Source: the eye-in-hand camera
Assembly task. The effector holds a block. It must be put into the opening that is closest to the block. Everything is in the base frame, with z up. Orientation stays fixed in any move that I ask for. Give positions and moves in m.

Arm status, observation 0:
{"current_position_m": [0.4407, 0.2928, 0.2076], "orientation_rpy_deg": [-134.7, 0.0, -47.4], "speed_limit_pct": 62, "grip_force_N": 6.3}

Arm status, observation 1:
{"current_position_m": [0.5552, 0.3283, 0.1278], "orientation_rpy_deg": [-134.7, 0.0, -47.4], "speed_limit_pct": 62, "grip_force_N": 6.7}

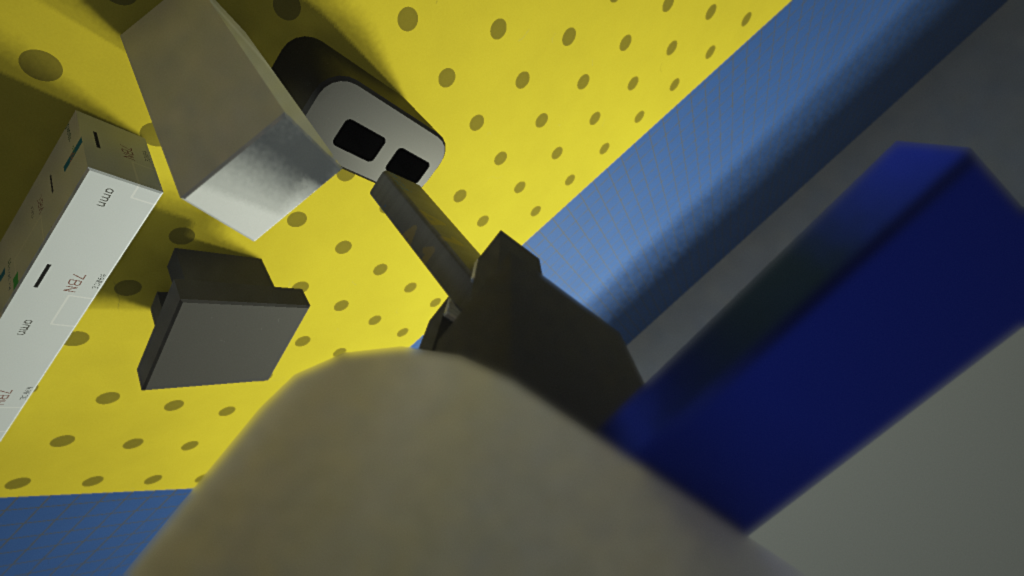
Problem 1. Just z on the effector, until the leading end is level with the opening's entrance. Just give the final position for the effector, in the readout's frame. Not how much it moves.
[0.5552, 0.3283, 0.0938]

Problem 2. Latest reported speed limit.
62%

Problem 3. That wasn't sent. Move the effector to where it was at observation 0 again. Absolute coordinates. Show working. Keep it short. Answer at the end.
Now at [0.5552, 0.3283, 0.1278]
Move by [-0.1145, -0.0355, 0.0798]
x: 0.5552 - 0.1145 = 0.4407
y: 0.3283 - 0.0355 = 0.2928
z: 0.1278 + 0.0798 = 0.2076
Final answer: [0.4407, 0.2928, 0.2076]
